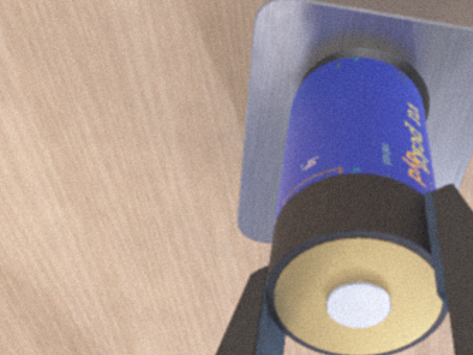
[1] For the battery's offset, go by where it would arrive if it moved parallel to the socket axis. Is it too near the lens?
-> Yes
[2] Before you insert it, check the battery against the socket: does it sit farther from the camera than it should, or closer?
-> Closer
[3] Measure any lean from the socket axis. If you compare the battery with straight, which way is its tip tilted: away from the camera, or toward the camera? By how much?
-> Away from the camera, 4 degrees
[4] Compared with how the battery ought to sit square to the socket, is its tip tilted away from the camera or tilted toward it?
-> Away from the camera
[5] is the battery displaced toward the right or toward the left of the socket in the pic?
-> toward the left
